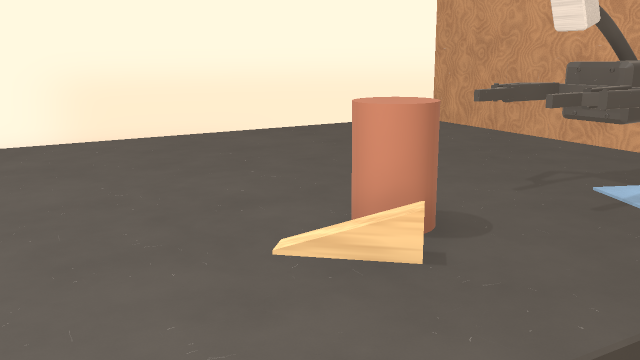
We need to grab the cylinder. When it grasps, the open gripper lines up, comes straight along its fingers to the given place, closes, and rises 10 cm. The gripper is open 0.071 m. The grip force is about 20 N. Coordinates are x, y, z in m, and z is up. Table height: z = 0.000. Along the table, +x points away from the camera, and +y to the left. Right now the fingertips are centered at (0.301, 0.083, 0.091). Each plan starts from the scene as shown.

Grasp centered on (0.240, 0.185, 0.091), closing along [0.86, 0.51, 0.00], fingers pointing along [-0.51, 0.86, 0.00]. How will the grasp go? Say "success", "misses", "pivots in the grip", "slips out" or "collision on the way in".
success

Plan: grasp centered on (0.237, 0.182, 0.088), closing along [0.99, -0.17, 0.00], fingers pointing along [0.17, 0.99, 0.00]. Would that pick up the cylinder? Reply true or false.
true

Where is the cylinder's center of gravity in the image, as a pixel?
(394, 163)

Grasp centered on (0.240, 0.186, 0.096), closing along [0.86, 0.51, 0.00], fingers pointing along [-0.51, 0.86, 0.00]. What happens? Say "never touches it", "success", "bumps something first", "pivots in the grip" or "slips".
success

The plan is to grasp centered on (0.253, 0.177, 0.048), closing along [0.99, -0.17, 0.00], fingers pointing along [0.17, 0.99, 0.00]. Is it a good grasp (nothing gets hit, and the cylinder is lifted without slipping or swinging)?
No

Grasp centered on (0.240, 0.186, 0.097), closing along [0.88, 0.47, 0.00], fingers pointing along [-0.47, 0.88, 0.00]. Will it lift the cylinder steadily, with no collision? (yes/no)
yes

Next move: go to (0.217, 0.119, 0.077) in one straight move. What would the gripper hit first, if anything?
Nothing
